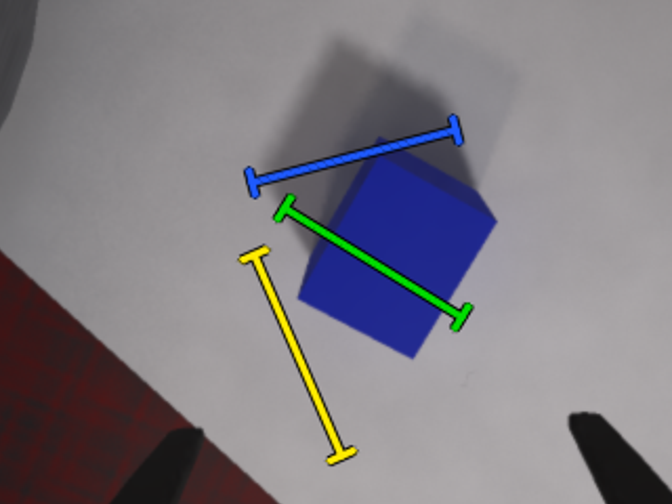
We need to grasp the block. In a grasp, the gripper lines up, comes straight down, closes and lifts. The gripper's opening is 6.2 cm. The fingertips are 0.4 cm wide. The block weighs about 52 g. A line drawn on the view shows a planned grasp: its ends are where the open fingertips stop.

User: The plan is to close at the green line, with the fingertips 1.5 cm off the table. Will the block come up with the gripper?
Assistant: Yes
